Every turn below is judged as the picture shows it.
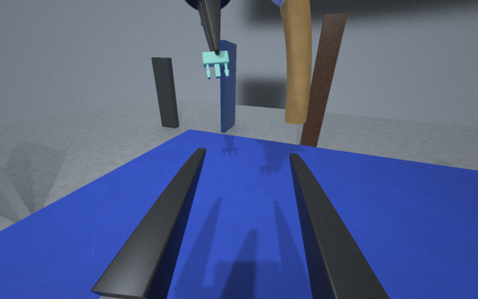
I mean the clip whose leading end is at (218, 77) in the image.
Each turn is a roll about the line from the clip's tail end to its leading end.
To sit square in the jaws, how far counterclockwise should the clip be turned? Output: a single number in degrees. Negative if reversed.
-7
